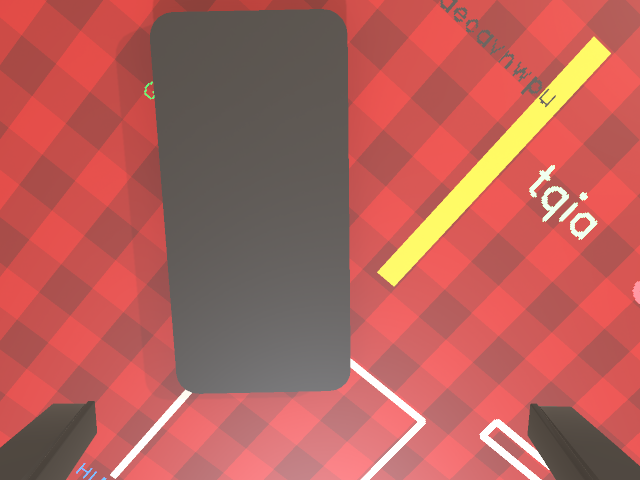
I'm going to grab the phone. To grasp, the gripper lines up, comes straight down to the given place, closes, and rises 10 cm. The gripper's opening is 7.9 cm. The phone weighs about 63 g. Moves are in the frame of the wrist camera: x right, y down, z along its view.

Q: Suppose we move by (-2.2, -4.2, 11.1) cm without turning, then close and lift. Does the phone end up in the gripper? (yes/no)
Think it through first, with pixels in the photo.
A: Open fingertips: (148, 213) and (363, 215)
Their height above the table: 0.5 cm
Way in: clear.
The fingers overlap it by 0.3 cm from their tips.
Width at the pads: 6.7 cm
Once gripped, the pads press on it head-on.
Weight: about 63 g
Center of mass: (257, 213), 0.1 cm horizontally from the middle of where it's gripped
The pads can hold that.
Answer: yes

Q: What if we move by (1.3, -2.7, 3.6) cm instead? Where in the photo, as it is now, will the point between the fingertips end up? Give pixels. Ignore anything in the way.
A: (366, 264)

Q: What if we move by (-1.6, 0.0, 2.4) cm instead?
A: (244, 383)

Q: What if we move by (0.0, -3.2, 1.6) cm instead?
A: (313, 241)

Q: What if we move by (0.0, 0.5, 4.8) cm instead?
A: (315, 382)

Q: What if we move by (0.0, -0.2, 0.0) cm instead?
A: (313, 404)
